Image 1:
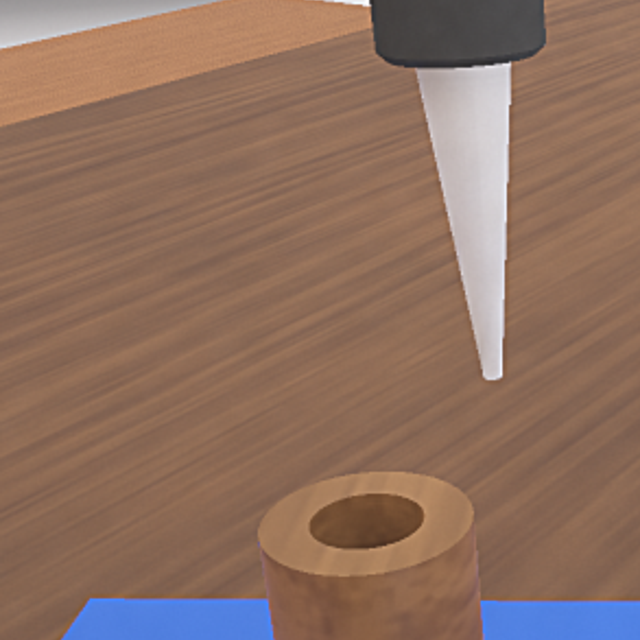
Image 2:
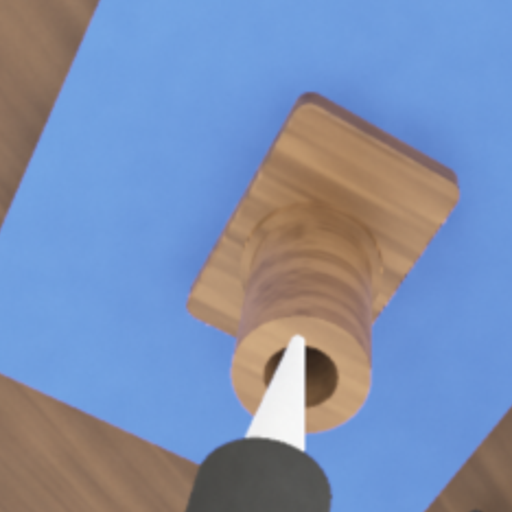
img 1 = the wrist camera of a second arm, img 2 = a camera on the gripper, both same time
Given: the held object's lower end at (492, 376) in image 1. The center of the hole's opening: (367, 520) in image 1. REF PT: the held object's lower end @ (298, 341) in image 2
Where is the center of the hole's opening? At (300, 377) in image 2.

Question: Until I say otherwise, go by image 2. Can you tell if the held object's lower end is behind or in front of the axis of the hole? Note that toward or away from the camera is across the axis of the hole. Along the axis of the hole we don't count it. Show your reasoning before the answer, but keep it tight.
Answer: Image 2: tip at (298, 341), hole at (300, 377)
Image 1: tip at (492, 376), hole at (367, 520)
Let g be the gap along the axis, d the offset away from image 2's camera, and s the offset to the right in image 2
s ≈ -1.1 mm
In image 2 it looks -5.4 mm out along the axis: 0.55 g + 0.83 d = -5.4
In image 1 it looks 14.7 mm out along the axis: 0.88 g - 0.07 d - 0.48 s = 14.7
Solving: g = 14.8 mm, d = -16.3 mm
Answer: In front
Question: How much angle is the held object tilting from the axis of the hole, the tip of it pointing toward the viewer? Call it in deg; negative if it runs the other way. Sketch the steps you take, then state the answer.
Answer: Tip at (298, 341)
30 mm back along its center line: (271, 459)
If it were straight, that would be at (285, 459)
The difference has a component of 1.4 px away from the viewer
At about 5.92 px/mm, that's 1.4 / 5.92 = 0.2 mm
Its back end leans asin(0.2 / 30) = 0° that way
Answer: 0
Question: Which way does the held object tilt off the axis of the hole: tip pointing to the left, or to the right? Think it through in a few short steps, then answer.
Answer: Tip at (298, 341)
30 mm back along its center line: (271, 459)
If it were straight, that would be at (285, 459)
The difference has a component of 14.5 px to the left
At about 7.48 px/mm, that's 14.5 / 7.48 = 1.9 mm
Its back end leans asin(1.9 / 30) = 4° that way, so its tip points to the right
Answer: Right
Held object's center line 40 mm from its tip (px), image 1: (458, 18)
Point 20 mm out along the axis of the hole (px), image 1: (348, 360)
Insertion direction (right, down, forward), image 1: [0.00, 0.89, 0.45]
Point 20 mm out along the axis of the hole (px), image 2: (294, 446)
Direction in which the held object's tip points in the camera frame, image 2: [0.11, -0.60, 0.79]
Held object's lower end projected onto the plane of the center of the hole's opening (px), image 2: (303, 294)
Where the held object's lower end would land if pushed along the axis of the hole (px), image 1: (500, 489)
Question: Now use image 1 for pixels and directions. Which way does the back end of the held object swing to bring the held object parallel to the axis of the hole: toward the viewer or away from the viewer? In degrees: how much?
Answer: Toward, 4 degrees
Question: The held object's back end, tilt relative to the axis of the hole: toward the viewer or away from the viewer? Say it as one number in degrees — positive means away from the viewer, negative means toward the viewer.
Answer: 4
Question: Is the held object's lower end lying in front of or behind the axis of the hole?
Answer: Behind
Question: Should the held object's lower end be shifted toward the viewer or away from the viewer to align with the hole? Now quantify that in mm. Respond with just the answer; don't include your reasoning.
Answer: Toward, 4.4 mm
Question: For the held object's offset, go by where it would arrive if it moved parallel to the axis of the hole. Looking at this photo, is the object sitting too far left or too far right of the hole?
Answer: It's sitting too far right.
